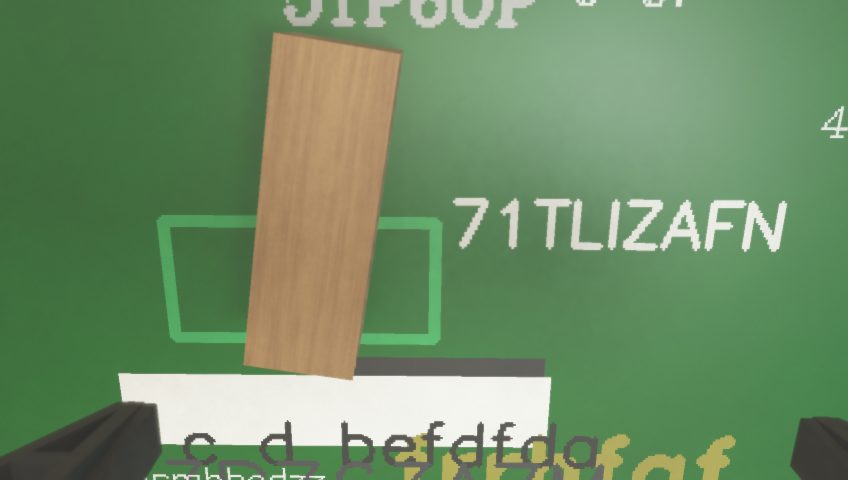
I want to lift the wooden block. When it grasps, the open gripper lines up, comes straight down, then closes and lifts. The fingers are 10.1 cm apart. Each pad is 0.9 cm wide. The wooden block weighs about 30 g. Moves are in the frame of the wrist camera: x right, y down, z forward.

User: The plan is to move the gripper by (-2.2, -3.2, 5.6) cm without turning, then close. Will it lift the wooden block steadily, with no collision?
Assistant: Yes.

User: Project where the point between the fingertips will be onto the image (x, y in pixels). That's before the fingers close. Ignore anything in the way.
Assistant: (368, 234)

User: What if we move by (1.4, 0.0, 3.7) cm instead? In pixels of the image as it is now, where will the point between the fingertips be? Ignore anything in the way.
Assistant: (529, 383)

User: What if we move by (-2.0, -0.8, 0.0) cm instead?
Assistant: (353, 384)

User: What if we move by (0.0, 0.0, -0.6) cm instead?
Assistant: (481, 444)

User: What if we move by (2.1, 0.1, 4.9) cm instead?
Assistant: (549, 376)
